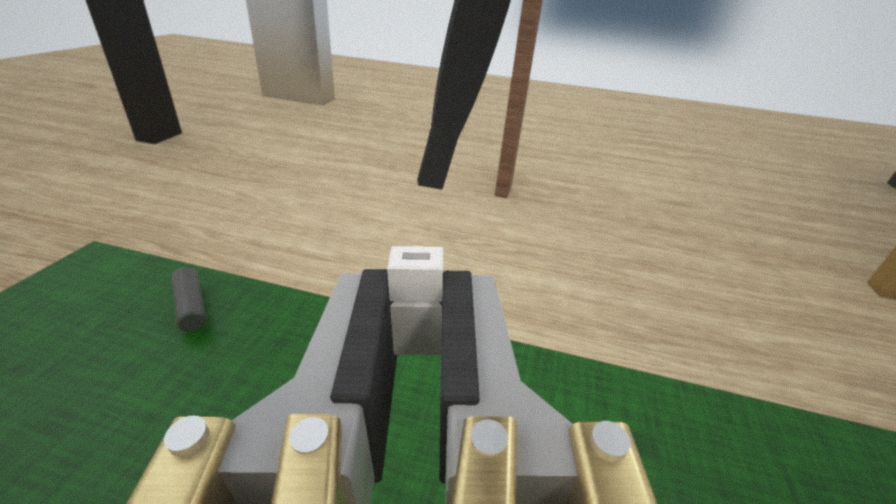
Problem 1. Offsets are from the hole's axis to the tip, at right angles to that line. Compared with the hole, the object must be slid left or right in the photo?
Left
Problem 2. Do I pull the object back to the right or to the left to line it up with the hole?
left
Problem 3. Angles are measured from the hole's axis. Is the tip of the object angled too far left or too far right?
Too far left
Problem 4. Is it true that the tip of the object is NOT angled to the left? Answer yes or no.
no
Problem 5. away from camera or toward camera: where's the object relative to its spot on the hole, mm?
away from camera, 5 mm
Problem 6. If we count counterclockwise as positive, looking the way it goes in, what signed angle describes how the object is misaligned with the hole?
9°
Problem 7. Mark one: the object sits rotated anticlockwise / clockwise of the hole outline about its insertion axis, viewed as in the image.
anticlockwise
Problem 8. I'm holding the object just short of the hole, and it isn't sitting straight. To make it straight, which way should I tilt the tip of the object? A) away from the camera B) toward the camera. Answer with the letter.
B
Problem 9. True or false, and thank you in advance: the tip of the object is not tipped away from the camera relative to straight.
False
